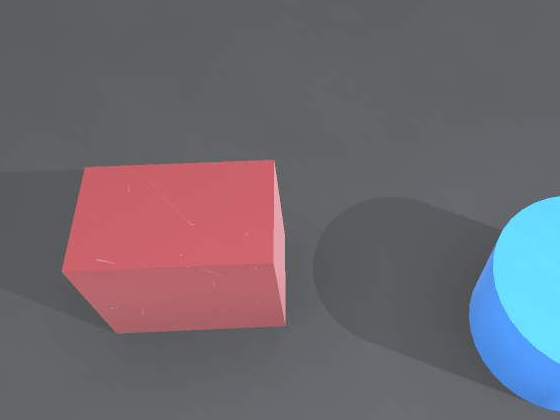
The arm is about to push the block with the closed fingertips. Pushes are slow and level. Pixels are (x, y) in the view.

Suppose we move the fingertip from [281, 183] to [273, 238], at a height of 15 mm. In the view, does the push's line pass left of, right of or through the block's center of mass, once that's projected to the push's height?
Right of it

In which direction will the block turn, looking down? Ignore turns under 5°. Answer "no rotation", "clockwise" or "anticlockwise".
clockwise
